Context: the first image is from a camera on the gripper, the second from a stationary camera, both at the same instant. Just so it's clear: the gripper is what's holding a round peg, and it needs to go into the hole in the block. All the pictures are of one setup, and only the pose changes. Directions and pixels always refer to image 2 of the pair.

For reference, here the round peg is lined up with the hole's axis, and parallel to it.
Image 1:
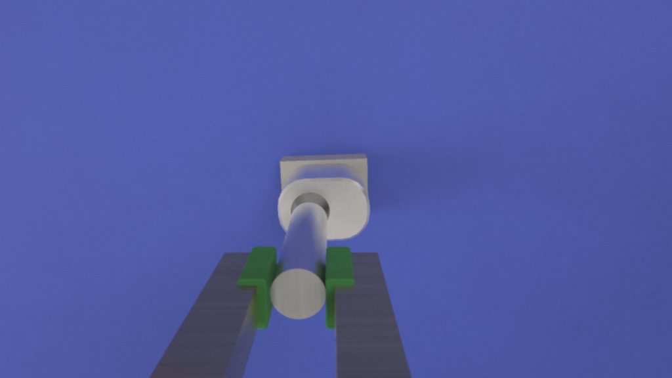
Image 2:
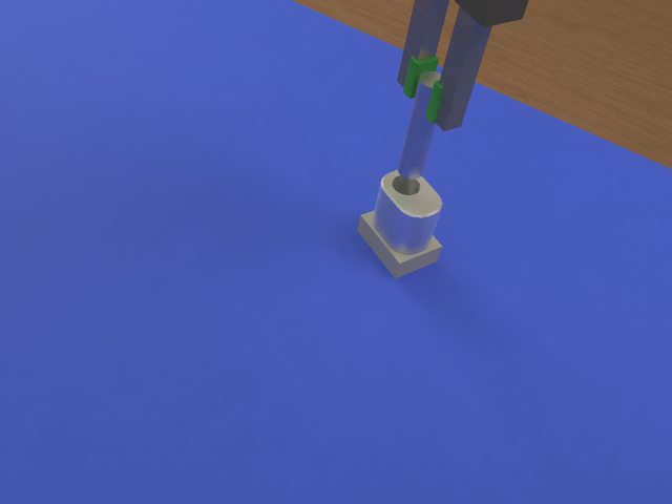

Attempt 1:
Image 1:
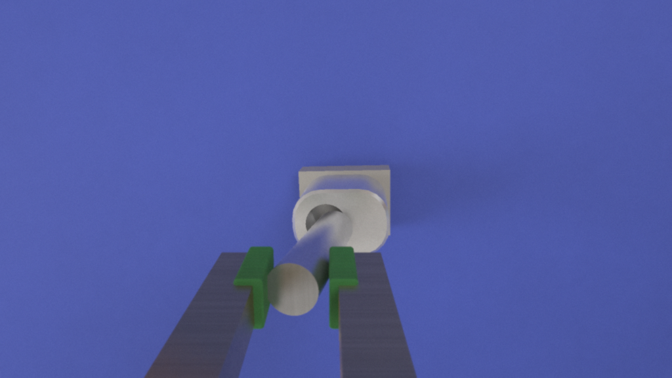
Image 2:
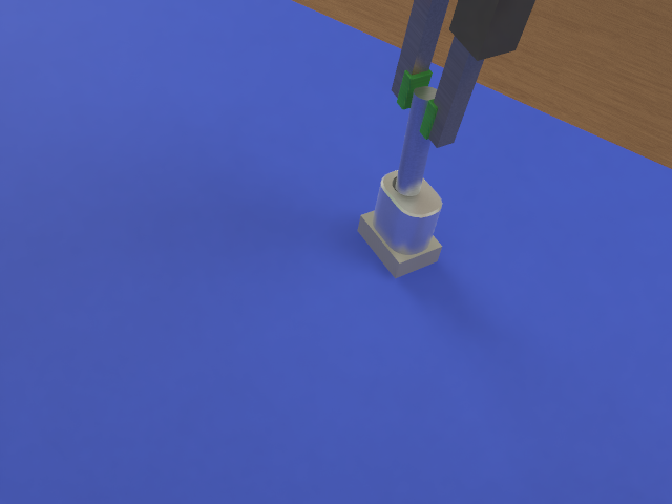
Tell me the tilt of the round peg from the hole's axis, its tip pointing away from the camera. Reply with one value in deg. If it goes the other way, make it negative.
-6

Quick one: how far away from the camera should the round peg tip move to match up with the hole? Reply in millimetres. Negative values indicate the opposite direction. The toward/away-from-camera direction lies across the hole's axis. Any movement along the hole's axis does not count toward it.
3.6

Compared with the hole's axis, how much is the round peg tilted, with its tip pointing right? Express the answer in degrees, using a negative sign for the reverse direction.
3

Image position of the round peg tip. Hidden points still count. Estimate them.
x=407, y=188
